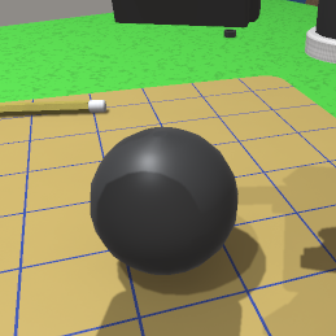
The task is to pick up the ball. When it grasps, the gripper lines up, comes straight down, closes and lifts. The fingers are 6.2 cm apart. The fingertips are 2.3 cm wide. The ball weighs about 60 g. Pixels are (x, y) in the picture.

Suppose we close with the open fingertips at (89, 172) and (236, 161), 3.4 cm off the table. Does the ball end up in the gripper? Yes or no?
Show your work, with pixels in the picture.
Way in: clear.
The fingers overlap it by 2.2 cm from their tips.
Width at the pads: 5.4 cm
Once gripped, the pads press on it about 15° from head-on.
Weight: about 60 g
Center of mass: (165, 200), 1.7 cm horizontally from the middle of where it's gripped
The pads can hold that.
Answer: Yes
